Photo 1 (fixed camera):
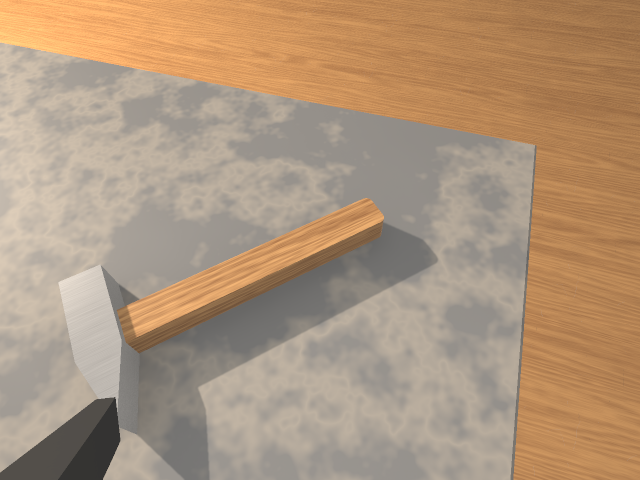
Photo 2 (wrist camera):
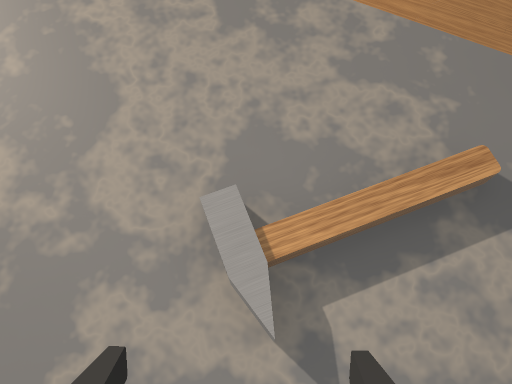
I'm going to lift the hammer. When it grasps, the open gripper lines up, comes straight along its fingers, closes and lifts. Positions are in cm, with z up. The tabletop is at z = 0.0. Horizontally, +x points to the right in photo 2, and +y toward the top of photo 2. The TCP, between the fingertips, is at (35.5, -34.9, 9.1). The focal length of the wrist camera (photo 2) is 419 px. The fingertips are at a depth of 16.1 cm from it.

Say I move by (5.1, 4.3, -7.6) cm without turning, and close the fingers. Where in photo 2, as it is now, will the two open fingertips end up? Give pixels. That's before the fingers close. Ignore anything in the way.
(256, 283) and (402, 285)

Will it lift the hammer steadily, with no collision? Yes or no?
No
